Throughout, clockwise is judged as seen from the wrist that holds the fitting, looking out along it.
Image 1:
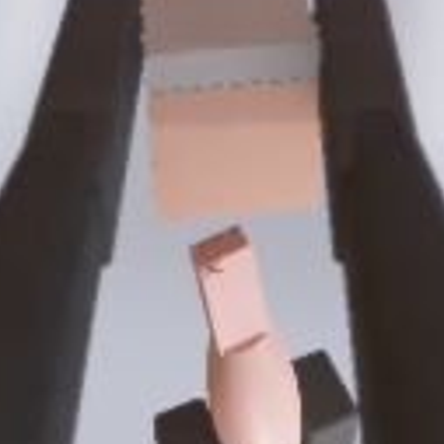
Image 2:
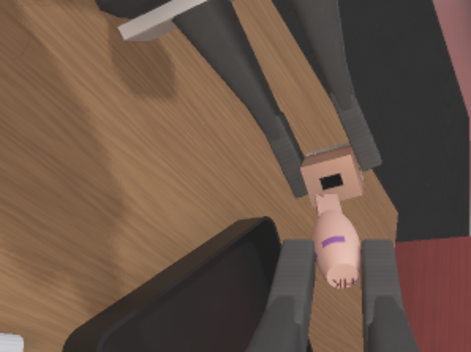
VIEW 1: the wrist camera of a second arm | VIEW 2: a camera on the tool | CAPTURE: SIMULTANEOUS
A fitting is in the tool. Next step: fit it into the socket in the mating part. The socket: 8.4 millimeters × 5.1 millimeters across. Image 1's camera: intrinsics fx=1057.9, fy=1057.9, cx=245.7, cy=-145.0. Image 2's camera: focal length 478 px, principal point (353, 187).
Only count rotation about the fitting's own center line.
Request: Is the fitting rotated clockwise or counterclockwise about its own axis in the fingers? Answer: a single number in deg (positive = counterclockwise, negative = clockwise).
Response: 0
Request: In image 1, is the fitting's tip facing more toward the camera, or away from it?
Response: Toward
